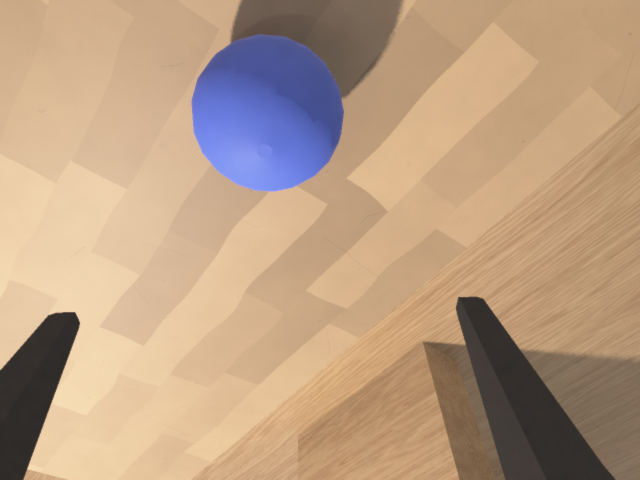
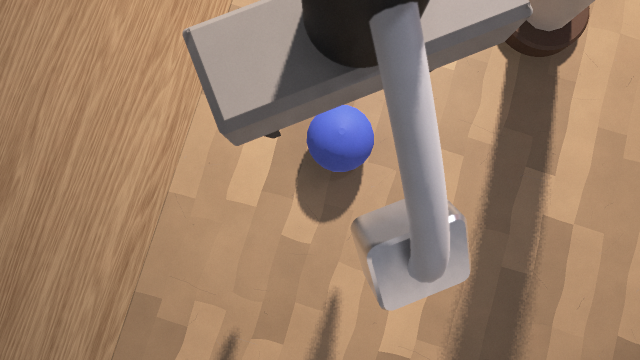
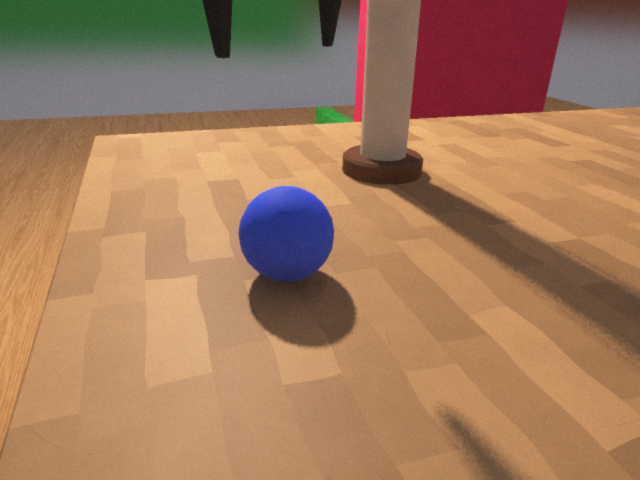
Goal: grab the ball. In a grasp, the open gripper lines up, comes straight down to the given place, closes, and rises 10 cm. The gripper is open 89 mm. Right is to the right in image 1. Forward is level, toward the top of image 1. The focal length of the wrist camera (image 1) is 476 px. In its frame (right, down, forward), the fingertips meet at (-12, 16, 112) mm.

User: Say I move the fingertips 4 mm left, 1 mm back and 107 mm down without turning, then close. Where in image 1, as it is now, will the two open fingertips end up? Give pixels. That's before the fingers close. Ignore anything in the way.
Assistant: (162, 125) and (378, 119)

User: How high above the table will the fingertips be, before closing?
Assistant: 40 mm

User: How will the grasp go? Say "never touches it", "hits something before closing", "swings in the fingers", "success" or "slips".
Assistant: success

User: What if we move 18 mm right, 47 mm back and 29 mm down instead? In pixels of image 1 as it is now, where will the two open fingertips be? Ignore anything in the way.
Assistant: (205, 345) and (462, 335)

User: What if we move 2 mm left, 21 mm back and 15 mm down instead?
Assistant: (111, 329) and (423, 317)
